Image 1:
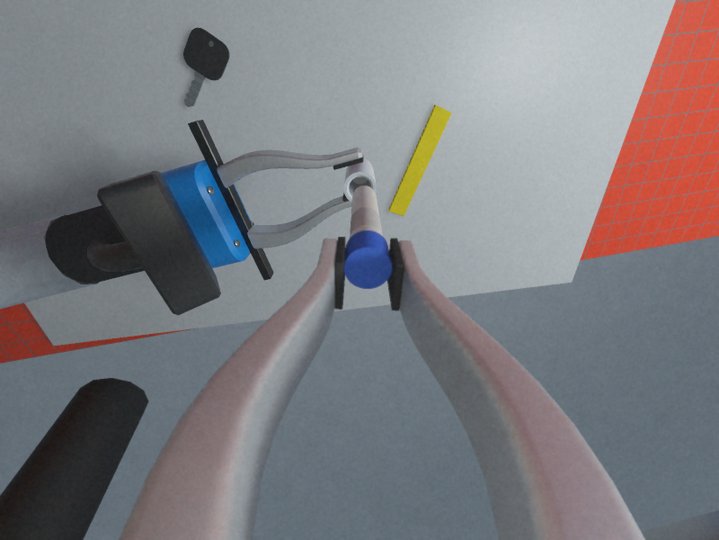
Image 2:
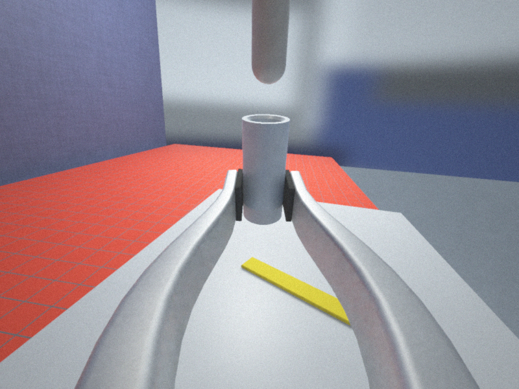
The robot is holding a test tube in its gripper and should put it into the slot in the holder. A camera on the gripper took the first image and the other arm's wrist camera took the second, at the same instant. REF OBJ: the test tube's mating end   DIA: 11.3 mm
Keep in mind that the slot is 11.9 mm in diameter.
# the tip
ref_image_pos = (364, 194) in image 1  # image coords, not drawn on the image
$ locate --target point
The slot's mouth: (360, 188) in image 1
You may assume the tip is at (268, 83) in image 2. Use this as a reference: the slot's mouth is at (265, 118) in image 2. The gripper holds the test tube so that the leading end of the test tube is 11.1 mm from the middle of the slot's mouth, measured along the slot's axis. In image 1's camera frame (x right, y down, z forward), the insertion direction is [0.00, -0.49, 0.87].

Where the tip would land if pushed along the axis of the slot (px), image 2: (266, 117)
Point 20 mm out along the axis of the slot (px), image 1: (360, 200)
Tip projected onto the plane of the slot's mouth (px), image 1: (363, 188)

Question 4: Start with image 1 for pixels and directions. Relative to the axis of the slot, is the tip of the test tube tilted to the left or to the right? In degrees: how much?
0°
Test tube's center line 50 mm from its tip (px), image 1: (366, 235)
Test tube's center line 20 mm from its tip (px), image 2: (270, 9)
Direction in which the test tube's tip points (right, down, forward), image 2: [-0.02, 0.87, 0.49]
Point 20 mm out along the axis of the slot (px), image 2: (268, 52)
